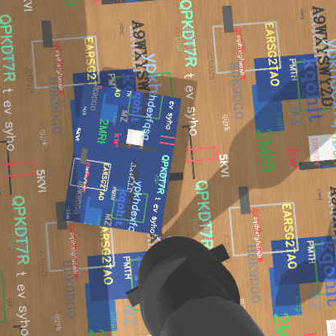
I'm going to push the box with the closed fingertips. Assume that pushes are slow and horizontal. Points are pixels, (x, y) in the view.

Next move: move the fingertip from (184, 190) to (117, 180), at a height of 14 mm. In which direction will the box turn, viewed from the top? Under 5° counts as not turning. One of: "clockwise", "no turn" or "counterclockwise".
clockwise
